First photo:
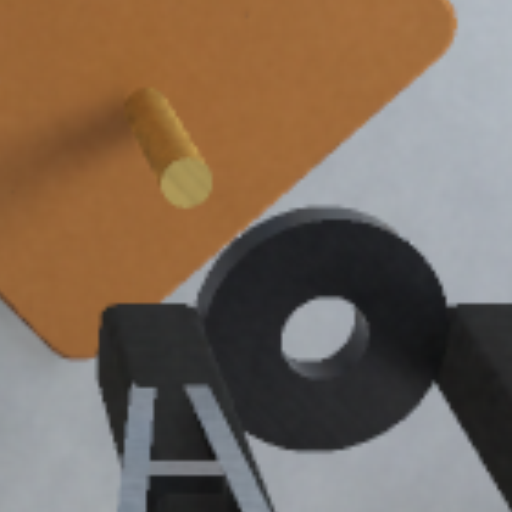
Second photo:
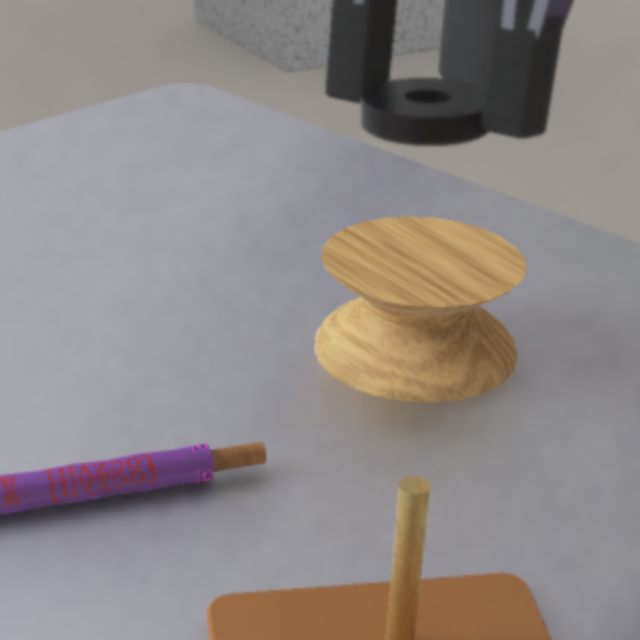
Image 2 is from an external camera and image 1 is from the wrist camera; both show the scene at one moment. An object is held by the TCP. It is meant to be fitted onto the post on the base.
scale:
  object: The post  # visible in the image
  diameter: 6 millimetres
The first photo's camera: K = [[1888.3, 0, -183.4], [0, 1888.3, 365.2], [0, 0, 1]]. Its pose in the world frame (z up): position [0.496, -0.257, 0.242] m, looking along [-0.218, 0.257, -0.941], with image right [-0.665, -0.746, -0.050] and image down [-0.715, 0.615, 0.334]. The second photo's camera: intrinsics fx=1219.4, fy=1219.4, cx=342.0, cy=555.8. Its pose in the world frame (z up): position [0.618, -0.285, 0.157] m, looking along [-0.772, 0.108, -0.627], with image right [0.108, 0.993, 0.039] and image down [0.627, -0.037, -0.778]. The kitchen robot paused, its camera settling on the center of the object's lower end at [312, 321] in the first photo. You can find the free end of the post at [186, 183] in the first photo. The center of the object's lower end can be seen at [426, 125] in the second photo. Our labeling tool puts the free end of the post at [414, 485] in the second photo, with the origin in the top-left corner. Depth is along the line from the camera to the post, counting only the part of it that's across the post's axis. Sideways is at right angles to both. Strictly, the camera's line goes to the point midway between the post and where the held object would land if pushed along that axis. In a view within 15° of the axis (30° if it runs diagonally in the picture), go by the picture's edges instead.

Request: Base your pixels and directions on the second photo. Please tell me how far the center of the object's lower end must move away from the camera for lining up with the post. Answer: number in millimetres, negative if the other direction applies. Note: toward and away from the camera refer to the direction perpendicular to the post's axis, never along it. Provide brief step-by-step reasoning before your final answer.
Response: The second photo: leading end at [426, 125], post at [414, 485]
The first photo: leading end at [312, 321], post at [186, 183]
Let g be the gap along the axis, d the offset away from the second photo's camera, and s the offset to the right in the second photo
s ≈ -3.3 mm
In the second photo it looks 53.8 mm out along the axis: 0.82 g + 0.58 d + 0.01 s = 53.8
In the first photo it looks 14.9 mm out along the axis: 0.28 g + 0.96 d - 0.02 s = 14.9
Solving: g = 68.9 mm, d = -4.7 mm
Final answer: +4.7
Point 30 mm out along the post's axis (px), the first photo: [226, 253]
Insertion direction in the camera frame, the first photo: [0.05, -0.33, 0.94]
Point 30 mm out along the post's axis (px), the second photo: [427, 343]
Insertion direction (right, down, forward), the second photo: [-0.04, 0.78, 0.63]
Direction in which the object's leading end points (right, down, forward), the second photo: [-0.01, 0.80, 0.60]
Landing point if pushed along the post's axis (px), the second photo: [395, 497]
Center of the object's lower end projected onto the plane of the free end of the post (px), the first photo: [195, 137]
